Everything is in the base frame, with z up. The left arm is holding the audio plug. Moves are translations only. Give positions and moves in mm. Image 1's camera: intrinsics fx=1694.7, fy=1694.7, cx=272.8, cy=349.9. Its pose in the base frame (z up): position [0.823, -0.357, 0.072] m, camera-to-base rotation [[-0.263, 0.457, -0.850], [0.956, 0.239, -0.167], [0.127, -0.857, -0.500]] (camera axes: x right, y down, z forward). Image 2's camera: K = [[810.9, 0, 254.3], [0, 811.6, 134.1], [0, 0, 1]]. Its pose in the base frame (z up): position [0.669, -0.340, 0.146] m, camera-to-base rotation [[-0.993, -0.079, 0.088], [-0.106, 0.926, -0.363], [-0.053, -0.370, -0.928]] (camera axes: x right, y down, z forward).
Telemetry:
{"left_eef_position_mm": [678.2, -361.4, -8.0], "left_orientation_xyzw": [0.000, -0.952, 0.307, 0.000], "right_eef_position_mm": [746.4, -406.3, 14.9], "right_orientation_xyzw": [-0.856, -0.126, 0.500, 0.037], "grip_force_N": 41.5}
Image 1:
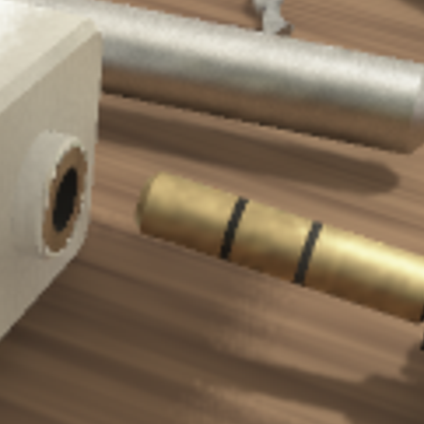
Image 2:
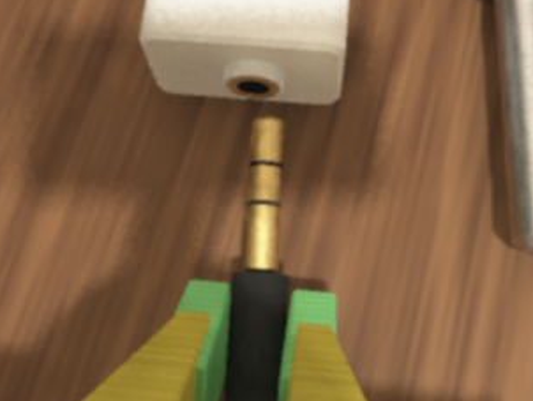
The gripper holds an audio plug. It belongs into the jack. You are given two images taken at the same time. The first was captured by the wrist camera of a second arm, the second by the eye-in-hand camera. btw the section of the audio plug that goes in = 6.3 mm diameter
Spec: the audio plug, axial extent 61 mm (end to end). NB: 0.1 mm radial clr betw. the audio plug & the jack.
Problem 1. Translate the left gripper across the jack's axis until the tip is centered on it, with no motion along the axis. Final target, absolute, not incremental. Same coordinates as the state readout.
[681.9, -361.4, -8.1]
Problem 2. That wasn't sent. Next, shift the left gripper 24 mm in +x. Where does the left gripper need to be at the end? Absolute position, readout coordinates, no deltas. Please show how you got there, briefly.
Now at [678.2, -361.4, -8.0]
Move by [24.0, 0.0, 0.0]
x: 678.2 + 24.0 = 702.2
y: -361.4 + 0.0 = -361.4
z: -8.0 + 0.0 = -8.0
Final answer: [702.2, -361.4, -8.0]
